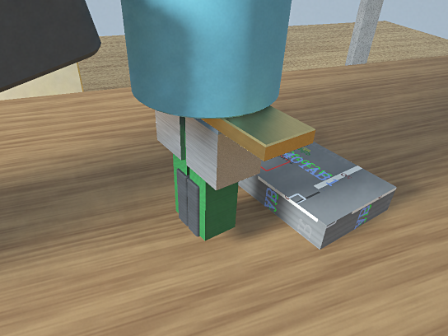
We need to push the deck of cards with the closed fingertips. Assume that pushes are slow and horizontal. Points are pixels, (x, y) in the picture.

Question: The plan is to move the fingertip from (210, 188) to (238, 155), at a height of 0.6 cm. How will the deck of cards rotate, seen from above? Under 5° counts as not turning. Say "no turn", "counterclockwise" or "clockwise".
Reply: clockwise
